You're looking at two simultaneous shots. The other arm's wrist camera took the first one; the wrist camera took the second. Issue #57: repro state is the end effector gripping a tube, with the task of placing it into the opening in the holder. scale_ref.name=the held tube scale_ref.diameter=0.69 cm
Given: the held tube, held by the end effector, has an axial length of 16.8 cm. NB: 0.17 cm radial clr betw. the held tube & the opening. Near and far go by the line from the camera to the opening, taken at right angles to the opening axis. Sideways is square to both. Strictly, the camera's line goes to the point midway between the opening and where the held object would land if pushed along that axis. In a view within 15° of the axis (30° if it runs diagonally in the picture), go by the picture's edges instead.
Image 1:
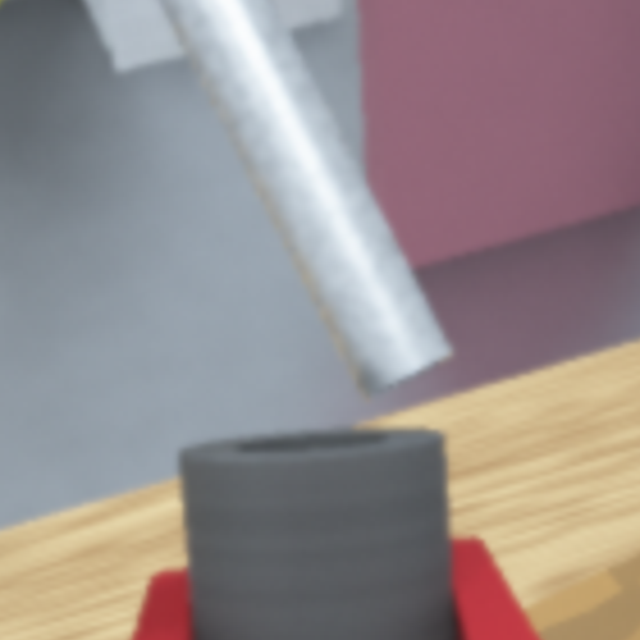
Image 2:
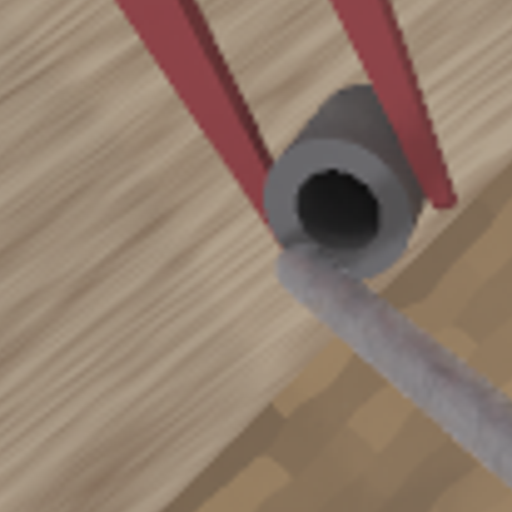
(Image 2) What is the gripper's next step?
Tilt the tube's back end 19 deg to the left and 17 deg further from the camera, pivoting on its tip. Move the tube 8.3 mm nearer to the camera. Then slide it straight in.
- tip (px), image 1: (408, 377)
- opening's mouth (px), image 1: (311, 442)
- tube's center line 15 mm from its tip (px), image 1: (308, 182)
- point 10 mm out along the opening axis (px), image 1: (300, 290)
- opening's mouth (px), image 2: (338, 211)
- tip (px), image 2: (303, 270)
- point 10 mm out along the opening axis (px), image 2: (326, 231)
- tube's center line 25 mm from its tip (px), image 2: (363, 319)
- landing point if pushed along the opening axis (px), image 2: (308, 263)
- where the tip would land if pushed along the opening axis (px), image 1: (411, 428)
